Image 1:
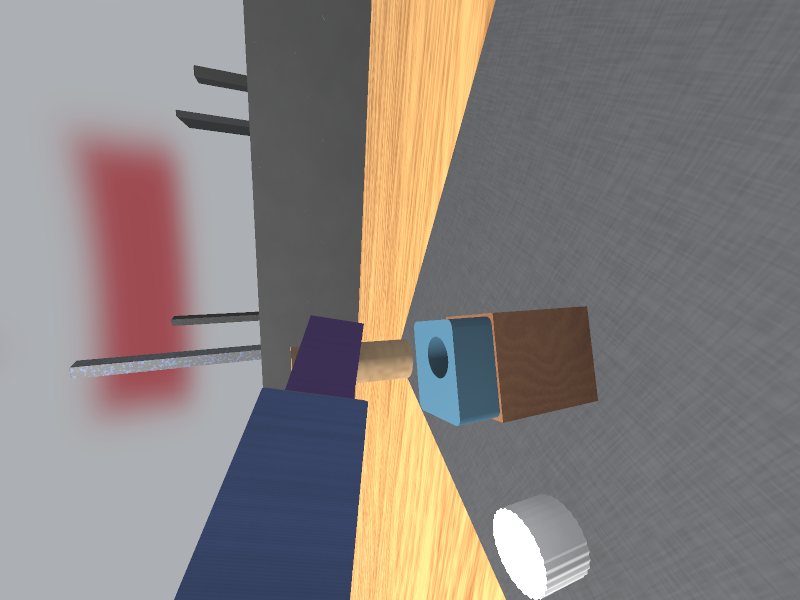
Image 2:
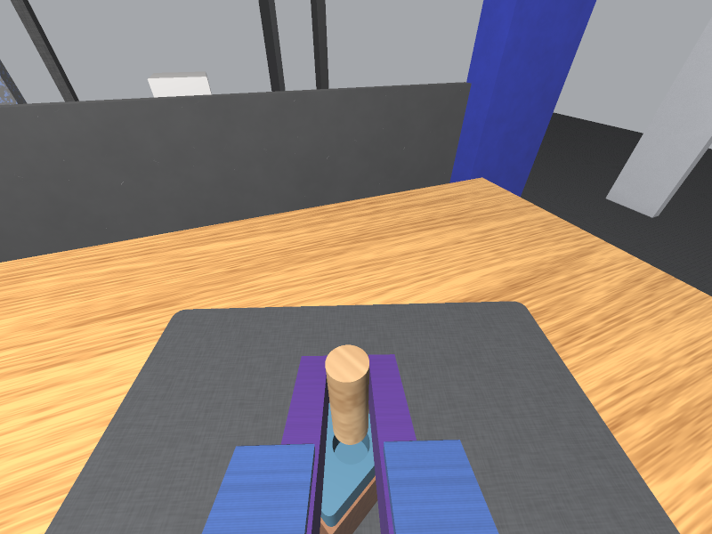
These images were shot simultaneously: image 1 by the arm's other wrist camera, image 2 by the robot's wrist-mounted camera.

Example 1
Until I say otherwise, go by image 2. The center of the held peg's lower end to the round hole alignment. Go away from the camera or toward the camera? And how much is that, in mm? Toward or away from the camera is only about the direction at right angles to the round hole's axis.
toward, 1.8 mm
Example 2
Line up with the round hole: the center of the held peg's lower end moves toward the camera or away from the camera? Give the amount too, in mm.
toward, 1.8 mm
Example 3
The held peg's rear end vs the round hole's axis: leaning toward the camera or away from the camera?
away
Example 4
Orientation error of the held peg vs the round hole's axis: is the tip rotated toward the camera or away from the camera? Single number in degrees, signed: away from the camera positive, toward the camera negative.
-3
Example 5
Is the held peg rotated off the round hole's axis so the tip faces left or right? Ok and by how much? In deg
right, 1°
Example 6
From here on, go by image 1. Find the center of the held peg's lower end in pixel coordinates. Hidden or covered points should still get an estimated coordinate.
[405, 358]
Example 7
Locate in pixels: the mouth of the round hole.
[437, 357]
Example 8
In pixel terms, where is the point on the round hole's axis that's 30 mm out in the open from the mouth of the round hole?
[374, 365]
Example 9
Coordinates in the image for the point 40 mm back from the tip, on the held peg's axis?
[311, 366]
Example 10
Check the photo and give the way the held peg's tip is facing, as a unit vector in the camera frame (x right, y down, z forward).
[0.94, -0.03, 0.33]
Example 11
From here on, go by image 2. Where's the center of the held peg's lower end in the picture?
[350, 425]
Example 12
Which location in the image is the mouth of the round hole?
[351, 442]
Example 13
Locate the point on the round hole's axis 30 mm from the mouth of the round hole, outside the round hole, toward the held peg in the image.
[351, 414]
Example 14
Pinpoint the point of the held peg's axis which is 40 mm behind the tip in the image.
[347, 374]
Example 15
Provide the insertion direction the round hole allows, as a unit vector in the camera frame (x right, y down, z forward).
[-0.01, 0.78, 0.62]
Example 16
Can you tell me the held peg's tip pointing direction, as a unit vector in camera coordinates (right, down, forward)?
[0.02, 0.81, 0.58]
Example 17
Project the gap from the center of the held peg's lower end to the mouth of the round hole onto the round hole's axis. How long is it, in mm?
14.8 mm
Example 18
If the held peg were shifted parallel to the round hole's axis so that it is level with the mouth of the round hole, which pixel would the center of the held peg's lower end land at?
[350, 438]
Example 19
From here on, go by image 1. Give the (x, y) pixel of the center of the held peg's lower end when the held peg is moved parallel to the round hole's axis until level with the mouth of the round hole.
[435, 354]
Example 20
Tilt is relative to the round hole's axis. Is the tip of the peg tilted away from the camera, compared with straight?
No
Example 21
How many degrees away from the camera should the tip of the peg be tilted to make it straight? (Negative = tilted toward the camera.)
3°
